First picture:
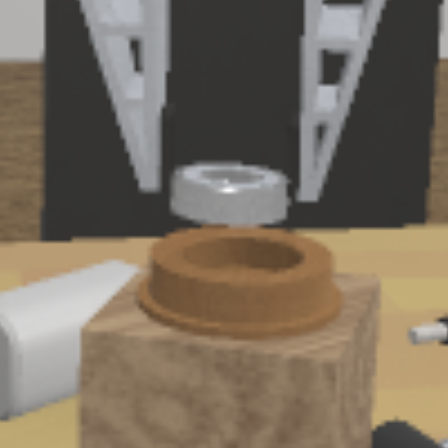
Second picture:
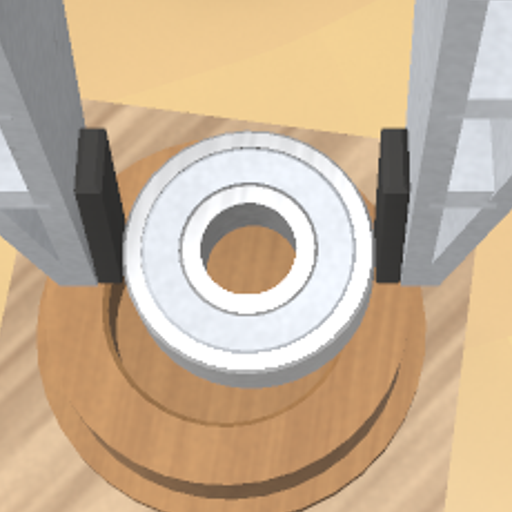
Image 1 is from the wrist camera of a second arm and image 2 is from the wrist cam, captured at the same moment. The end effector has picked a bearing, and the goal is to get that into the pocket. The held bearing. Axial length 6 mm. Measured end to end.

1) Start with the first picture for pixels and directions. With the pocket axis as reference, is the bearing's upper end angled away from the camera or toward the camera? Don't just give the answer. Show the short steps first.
If it were straight, the bearing would be seen about 73° from end-on
It's seen about 76° from end-on
Its upper end leans 76 - 73 = 3° away from the camera, so its lower end points toward the camera
So: Away

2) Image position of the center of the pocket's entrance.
x=242, y=253

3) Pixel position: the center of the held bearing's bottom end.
x=229, y=210

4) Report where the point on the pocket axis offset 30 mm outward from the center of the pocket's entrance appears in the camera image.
x=249, y=84

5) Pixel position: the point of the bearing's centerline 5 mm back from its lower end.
x=231, y=182

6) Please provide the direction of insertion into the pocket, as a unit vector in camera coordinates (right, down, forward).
[-0.06, 0.97, 0.23]

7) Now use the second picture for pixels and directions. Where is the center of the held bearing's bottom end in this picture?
x=252, y=269

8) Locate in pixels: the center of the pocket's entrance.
x=227, y=304

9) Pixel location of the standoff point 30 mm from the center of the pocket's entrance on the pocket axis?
x=203, y=173

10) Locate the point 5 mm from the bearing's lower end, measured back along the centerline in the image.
x=249, y=252

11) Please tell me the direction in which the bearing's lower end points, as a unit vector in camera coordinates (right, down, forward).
[0.02, 0.24, 0.97]

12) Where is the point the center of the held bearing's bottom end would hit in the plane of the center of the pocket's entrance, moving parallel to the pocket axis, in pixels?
x=256, y=298

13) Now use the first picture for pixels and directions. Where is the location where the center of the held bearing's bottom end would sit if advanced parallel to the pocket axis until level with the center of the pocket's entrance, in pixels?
x=227, y=253
